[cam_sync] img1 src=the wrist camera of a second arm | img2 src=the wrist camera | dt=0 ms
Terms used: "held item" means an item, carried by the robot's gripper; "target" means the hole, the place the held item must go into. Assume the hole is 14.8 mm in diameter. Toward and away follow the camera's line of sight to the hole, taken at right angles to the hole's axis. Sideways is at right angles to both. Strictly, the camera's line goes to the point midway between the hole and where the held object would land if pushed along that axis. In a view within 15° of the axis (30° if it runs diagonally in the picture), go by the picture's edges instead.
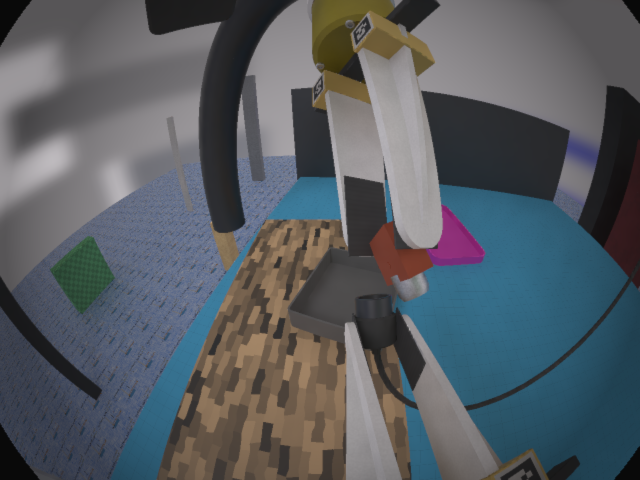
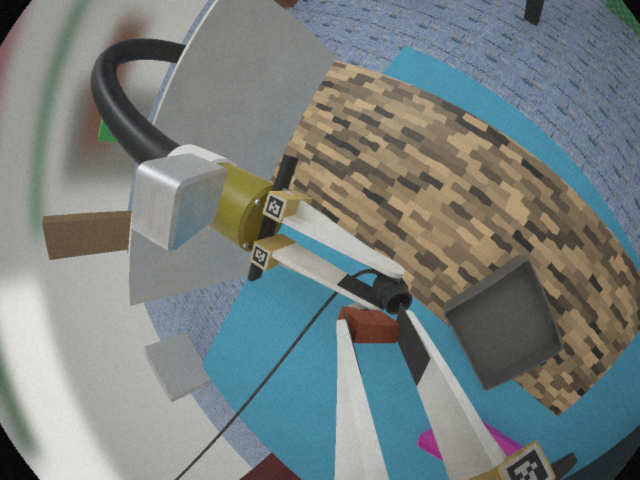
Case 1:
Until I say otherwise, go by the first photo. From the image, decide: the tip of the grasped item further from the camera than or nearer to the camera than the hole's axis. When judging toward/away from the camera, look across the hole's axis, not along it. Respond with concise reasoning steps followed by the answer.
The first photo: tip at (416, 295), hole at (373, 296)
The second photo: tip at (353, 311), hole at (399, 303)
Let g be the gap along the axis, d the offset away from the first photo's camera, and s the offset to the right in the first photo
s ≈ 18.9 mm
In the first photo it looks -1.4 mm out along the axis: 0.99 g + 0.14 d - 0.01 s = -1.4
In the second photo it looks -9.4 mm out along the axis: 0.71 g + 0.67 d + 0.22 s = -9.4
Solving: g = 1.9 mm, d = -22.3 mm
So: Nearer

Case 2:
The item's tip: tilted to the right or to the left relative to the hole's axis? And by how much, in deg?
Right, 20°
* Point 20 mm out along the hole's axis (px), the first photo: (369, 255)
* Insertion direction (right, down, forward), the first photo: [0.08, 0.99, -0.13]
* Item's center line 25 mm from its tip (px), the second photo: (376, 331)
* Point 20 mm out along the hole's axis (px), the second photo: (411, 325)
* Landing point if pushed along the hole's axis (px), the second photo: (352, 309)
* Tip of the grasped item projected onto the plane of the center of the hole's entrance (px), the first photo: (416, 300)

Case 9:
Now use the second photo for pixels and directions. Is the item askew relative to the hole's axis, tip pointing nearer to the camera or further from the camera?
Further

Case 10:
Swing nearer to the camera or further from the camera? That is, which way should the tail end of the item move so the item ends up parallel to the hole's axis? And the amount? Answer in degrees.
Further, 6°
